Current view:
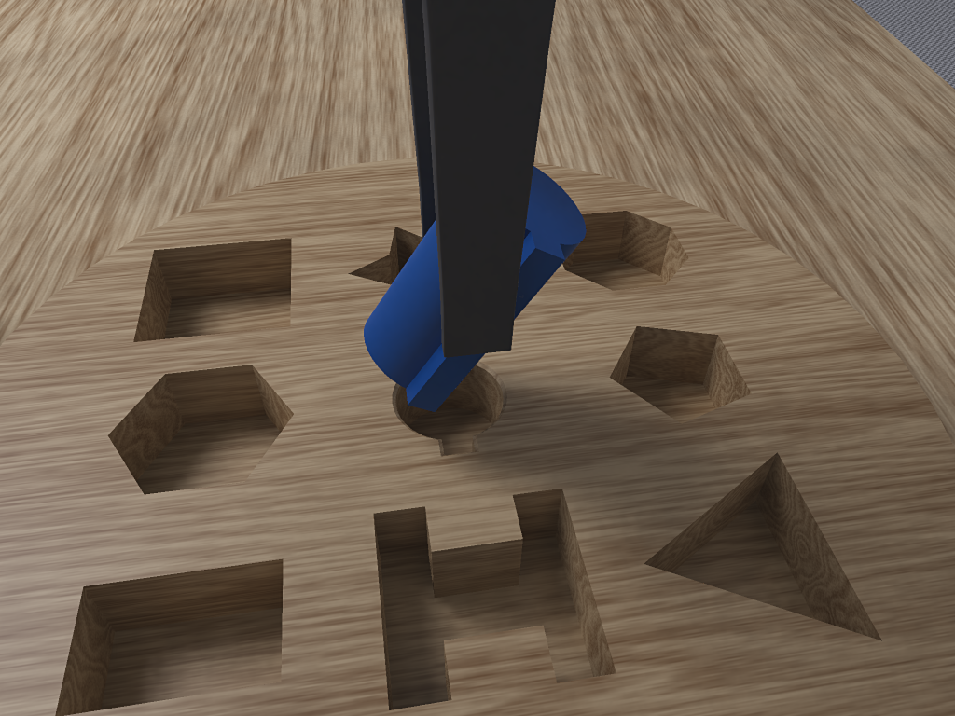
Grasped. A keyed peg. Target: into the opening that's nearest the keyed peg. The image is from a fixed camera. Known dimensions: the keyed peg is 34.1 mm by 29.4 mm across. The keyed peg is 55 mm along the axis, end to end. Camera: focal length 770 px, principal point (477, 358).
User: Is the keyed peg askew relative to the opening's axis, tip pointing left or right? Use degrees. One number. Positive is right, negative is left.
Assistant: -31

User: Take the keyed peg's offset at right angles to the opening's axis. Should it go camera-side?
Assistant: Yes.

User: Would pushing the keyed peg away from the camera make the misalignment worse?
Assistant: Yes

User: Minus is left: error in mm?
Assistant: -8.9 mm

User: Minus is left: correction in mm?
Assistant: 8.9 mm
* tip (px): (414, 350)
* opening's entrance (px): (449, 395)
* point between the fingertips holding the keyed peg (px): (463, 292)
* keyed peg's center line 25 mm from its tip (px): (463, 286)
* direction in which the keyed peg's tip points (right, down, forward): [-0.53, 0.62, 0.59]
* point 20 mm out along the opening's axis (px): (448, 343)

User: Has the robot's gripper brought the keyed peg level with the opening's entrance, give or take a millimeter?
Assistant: no
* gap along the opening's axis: 16.4 mm
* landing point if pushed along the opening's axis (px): (417, 393)
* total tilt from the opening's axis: 31 degrees
